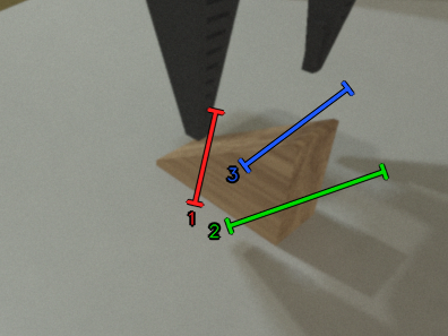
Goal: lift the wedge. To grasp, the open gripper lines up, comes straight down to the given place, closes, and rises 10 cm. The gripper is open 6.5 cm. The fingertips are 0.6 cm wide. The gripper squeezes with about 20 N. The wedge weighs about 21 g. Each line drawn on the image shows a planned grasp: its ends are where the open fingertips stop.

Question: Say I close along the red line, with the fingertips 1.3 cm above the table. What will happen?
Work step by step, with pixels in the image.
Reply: Open fingertips: (194, 203) and (215, 111)
Way in: clear.
The fingers overlap it by 0.9 cm from their tips.
They meet a corner or a slope.
That's too steep for friction to hold.
Answer: It slips out of the fingers as they lift.
